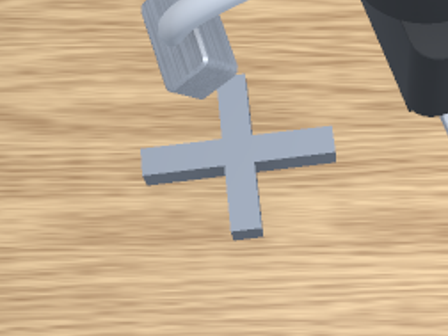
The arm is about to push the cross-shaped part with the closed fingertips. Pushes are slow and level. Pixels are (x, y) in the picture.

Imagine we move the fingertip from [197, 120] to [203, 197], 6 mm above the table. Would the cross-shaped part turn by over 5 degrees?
Yes.
